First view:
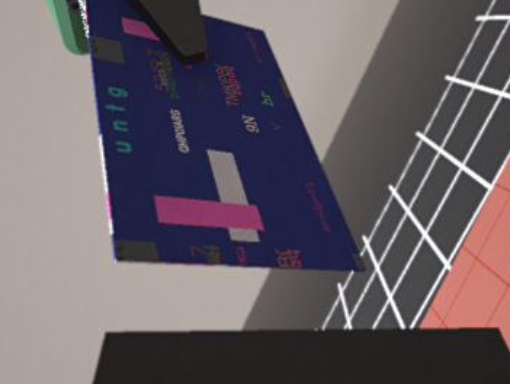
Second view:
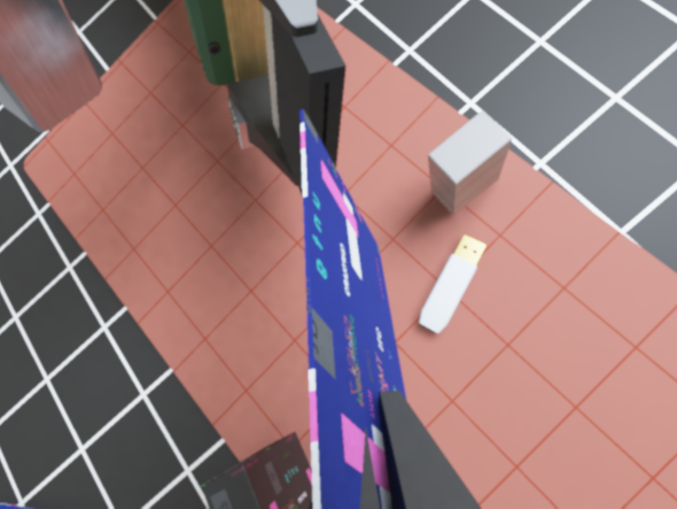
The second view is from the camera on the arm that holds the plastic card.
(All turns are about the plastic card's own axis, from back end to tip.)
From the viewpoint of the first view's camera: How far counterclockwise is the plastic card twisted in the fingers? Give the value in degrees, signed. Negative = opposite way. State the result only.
-23
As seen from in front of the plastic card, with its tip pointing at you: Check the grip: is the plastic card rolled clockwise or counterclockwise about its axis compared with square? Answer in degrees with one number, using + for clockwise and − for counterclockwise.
23
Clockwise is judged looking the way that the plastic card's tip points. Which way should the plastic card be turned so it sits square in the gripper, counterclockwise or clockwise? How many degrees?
23 deg clockwise
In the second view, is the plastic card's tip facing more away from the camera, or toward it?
away
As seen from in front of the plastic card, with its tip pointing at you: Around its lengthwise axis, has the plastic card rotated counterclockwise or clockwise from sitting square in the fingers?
clockwise
